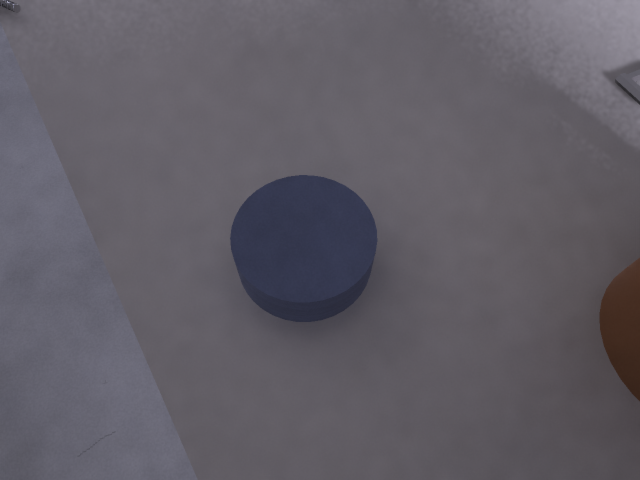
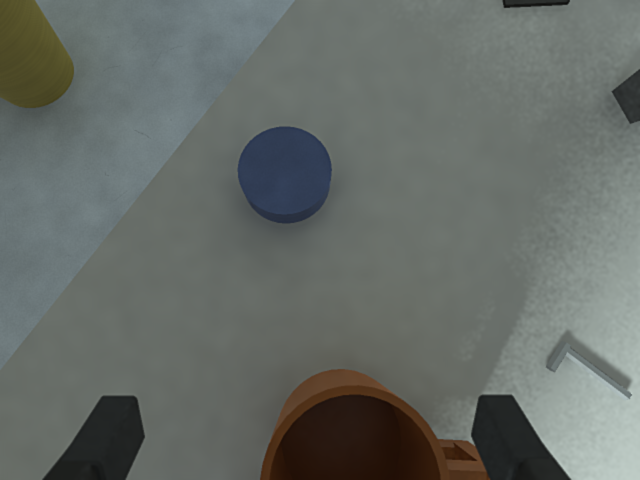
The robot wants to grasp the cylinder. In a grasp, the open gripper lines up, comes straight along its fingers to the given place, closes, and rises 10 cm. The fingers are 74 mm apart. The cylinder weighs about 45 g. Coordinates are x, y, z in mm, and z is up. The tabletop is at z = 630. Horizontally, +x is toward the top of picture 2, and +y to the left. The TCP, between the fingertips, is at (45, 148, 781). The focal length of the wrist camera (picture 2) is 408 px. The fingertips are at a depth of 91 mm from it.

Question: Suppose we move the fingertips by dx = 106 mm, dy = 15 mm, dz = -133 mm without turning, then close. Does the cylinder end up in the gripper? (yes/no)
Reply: yes

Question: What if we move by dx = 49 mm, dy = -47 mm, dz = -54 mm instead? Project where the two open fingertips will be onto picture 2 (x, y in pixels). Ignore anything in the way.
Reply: (337, 250) and (530, 251)

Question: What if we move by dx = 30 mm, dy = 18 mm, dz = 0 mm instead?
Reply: (78, 279) and (389, 280)
